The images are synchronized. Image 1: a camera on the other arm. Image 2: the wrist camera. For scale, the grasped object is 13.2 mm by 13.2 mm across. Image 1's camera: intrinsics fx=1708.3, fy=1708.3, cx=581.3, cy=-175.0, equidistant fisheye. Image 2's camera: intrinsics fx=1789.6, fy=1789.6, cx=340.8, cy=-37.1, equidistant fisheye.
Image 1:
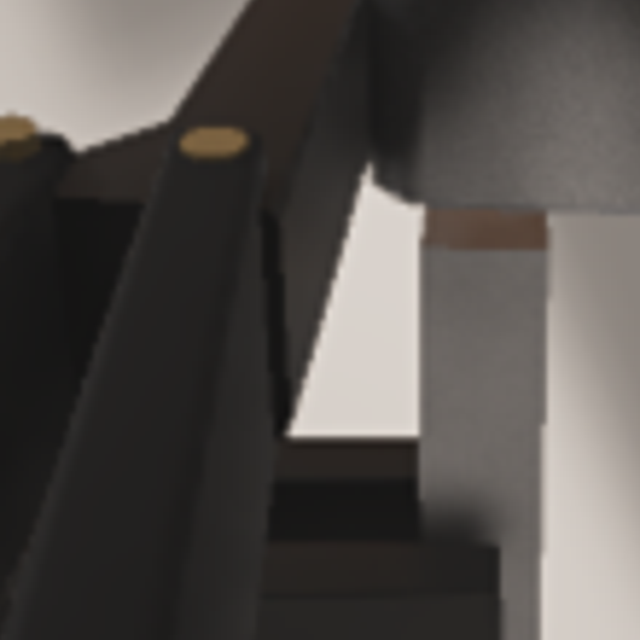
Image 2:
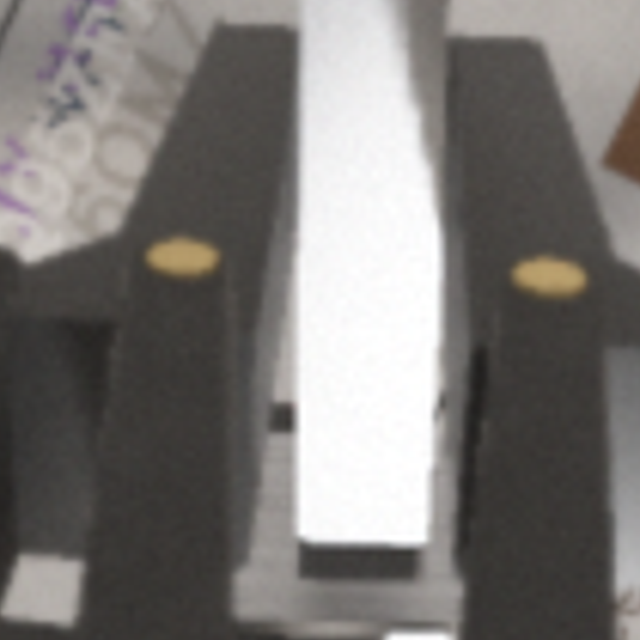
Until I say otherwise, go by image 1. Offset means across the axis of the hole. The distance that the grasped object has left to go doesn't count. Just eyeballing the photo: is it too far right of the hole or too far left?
It's too far left.
